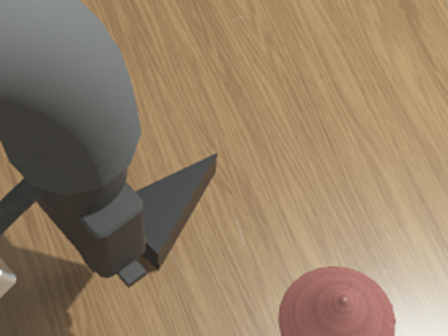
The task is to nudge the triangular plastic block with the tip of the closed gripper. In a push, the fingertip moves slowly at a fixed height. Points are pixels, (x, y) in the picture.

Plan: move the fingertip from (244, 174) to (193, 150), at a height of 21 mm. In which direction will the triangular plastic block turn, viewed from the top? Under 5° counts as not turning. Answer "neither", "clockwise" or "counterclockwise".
counterclockwise
